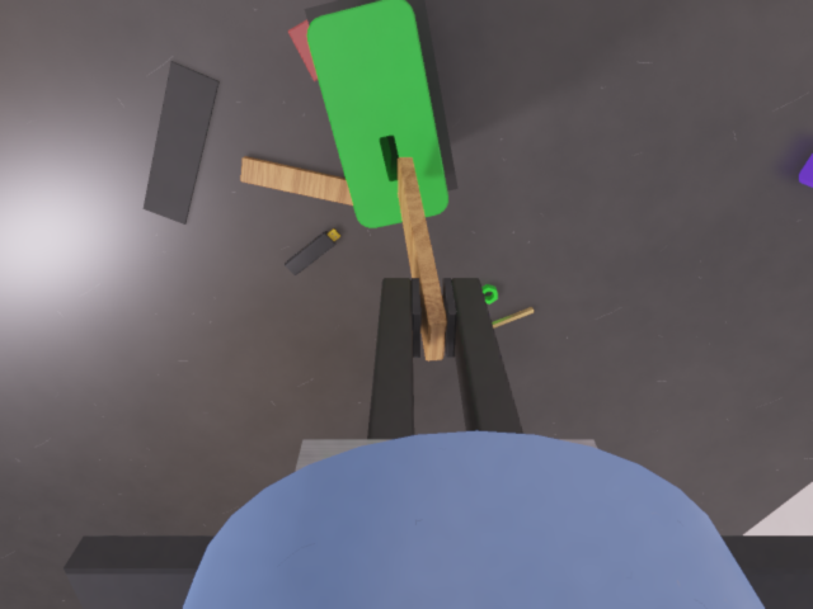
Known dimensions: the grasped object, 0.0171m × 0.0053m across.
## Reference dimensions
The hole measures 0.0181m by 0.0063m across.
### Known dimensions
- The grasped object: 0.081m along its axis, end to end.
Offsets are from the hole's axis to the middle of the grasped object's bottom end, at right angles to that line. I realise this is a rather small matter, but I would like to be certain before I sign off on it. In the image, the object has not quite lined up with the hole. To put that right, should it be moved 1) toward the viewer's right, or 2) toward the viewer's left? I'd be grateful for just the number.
2

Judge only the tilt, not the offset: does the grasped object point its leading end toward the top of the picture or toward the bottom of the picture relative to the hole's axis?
up

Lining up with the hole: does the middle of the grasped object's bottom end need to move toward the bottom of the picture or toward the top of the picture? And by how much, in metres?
0.0037 m up

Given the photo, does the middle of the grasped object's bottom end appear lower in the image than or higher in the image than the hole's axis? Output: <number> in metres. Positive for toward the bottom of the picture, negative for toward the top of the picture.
0.0037

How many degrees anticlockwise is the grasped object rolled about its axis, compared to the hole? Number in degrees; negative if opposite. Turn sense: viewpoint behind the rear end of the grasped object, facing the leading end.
-12

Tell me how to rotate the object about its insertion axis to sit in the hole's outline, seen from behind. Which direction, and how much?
Counterclockwise, 12 degrees

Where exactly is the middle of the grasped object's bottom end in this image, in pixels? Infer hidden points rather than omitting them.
(404, 175)

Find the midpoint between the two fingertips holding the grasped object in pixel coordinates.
(430, 298)

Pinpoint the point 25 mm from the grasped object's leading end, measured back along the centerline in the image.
(412, 217)

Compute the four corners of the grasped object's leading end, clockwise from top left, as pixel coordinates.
(399, 158), (410, 157), (409, 192), (399, 192)

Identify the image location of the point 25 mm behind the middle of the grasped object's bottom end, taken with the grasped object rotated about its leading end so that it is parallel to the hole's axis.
(404, 194)

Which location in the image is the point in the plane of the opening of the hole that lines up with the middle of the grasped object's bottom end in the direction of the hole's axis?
(404, 168)
